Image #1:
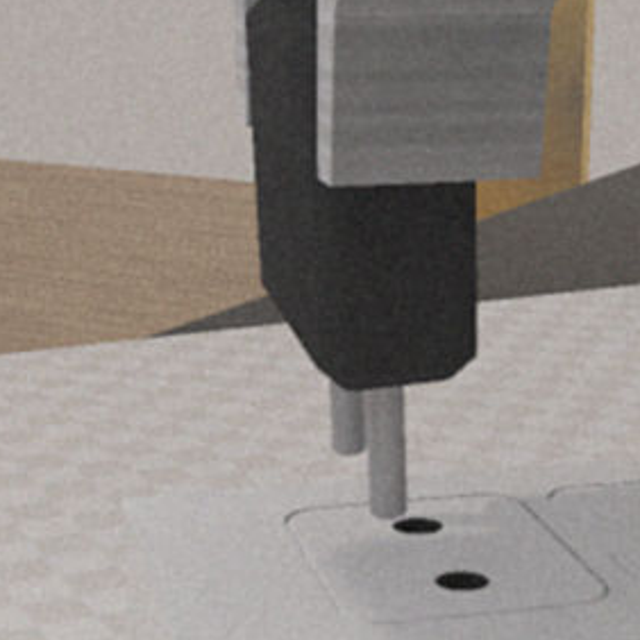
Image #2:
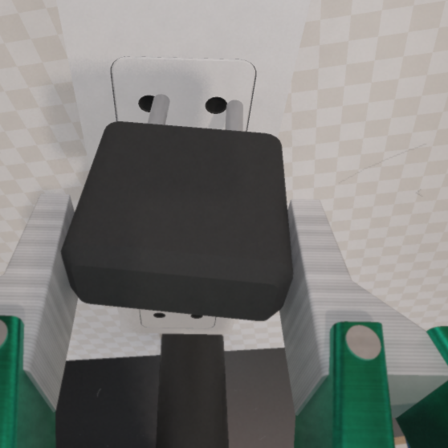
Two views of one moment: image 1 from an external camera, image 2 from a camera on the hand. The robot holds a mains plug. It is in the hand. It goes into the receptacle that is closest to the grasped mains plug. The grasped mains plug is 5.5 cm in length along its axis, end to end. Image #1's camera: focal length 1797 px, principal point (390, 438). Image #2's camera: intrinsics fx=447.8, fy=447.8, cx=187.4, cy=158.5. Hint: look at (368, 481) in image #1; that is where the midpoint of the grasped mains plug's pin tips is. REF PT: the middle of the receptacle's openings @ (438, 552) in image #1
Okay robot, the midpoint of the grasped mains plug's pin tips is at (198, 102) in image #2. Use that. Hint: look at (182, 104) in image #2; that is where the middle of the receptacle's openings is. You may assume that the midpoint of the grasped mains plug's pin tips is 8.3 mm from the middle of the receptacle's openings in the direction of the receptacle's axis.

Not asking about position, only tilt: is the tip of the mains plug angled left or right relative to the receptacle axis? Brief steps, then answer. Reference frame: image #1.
Tip at (368, 481)
30 mm back along its center line: (359, 236)
If it were straight, that would be at (368, 230)
The difference has a component of 8.0 px left
At about 8.87 px/mm, that's 8.0 / 8.87 = 0.9 mm
Its back end leans asin(0.9 / 30) = 2° that way, so its tip points right
So: right
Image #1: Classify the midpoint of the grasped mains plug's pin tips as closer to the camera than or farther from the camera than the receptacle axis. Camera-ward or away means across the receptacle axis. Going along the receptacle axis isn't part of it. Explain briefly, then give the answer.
Image #1: tip at (368, 481), receptacle at (438, 552)
Image #2: tip at (198, 102), receptacle at (182, 104)
Let g be the gap along the axis, d the offset away from image #1's camera, and s the offset to the right in image #1
s ≈ -8.4 mm
In image #1 it looks 8.3 mm out along the axis: 0.94 g + 0.35 d + 0.01 s = 8.3
In image #2 it looks 4.0 mm across the axis (right is positive): 0.97 d - 0.26 s = 4.0
Solving: g = 8.2 mm, d = 1.9 mm
So: farther
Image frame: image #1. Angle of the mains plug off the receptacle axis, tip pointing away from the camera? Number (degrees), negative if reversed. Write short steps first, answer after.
Tip at (368, 481)
30 mm back along its center line: (359, 236)
If it were straight, that would be at (368, 230)
The difference has a component of 4.9 px closer to the camera
At about 1.65 px/mm, that's 4.9 / 1.65 = 3.0 mm
Its back end leans asin(3.0 / 30) = 6° that way, so its tip points farther from the camera
So: 6
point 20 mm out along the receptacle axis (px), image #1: (440, 390)
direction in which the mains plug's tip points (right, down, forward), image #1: [0.03, 0.92, 0.39]
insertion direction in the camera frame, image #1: [0.00, 0.96, 0.29]
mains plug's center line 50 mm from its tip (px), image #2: (176, 268)
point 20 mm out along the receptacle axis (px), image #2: (181, 155)
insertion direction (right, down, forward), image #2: [0.01, -0.73, 0.69]
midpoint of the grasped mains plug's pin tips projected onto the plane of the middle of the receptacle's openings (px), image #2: (197, 83)
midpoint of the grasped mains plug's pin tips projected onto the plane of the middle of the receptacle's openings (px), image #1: (368, 546)
